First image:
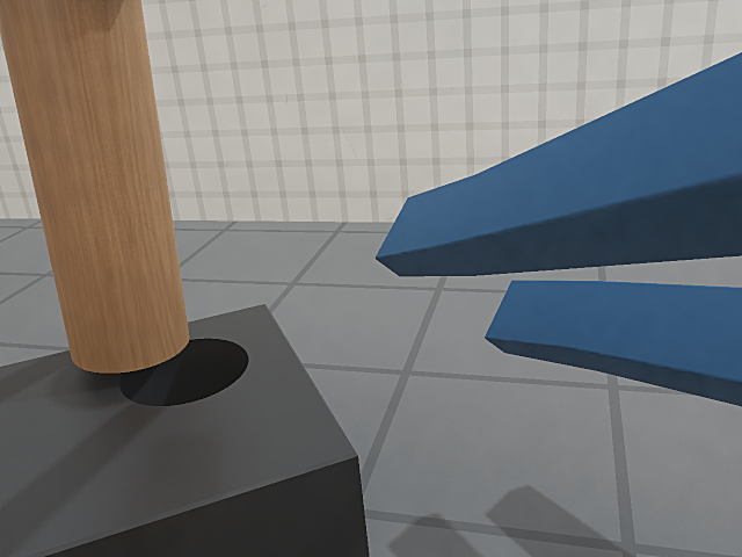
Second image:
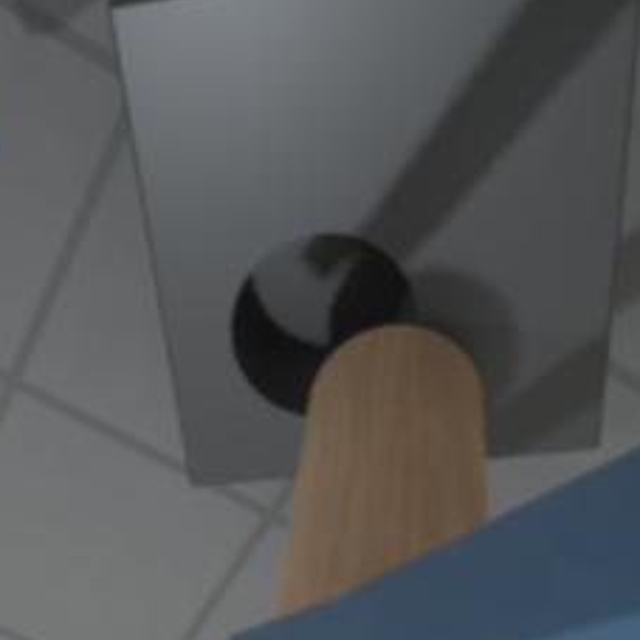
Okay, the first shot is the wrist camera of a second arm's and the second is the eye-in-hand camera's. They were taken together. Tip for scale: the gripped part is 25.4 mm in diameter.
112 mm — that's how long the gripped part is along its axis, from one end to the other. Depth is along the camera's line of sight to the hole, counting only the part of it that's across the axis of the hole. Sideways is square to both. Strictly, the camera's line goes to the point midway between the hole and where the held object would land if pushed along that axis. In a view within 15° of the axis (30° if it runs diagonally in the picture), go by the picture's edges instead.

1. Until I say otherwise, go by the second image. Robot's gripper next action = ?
Tilt the gripped part's back end 4° right, pivoting on its tip. Move the gripped part 10.1 mm left and 11.6 mm towards the camera. Then push it straight in.
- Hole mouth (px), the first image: (185, 369)
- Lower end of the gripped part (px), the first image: (131, 344)
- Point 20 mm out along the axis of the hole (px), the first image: (166, 285)
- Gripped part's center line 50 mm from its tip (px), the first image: (91, 120)
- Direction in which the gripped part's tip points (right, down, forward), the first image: [0.03, 0.92, 0.38]
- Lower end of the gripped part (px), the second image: (394, 408)
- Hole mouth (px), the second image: (323, 330)
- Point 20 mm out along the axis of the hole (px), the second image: (321, 391)
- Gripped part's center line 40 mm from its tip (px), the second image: (385, 557)
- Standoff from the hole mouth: 3.1 mm
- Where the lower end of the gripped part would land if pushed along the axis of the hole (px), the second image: (394, 399)
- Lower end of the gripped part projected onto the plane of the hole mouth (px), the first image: (134, 356)

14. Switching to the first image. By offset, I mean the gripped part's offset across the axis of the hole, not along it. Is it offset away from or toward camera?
Away

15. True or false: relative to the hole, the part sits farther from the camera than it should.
True
